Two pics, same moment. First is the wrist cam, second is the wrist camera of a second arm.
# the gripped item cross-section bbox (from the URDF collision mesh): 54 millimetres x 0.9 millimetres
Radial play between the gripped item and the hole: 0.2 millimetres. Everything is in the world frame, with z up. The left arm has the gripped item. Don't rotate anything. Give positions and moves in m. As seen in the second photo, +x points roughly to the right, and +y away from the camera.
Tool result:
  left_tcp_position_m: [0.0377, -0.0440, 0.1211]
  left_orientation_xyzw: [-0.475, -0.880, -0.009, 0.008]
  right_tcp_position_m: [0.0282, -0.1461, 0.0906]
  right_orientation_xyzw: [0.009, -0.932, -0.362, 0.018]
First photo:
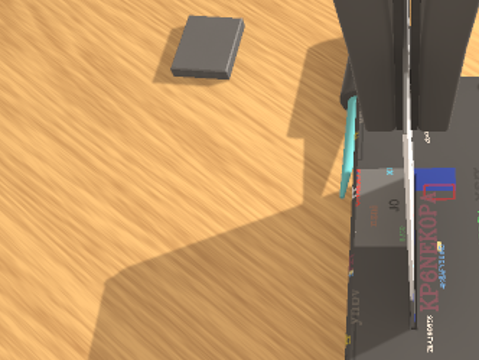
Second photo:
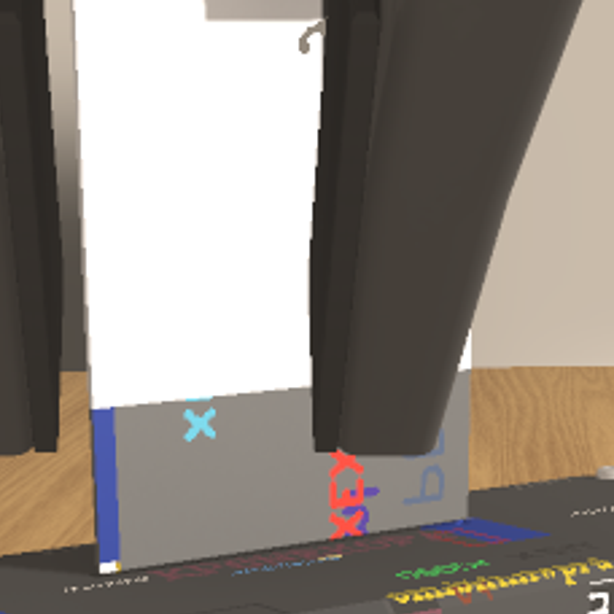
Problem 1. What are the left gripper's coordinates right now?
[0.0377, -0.0440, 0.1211]
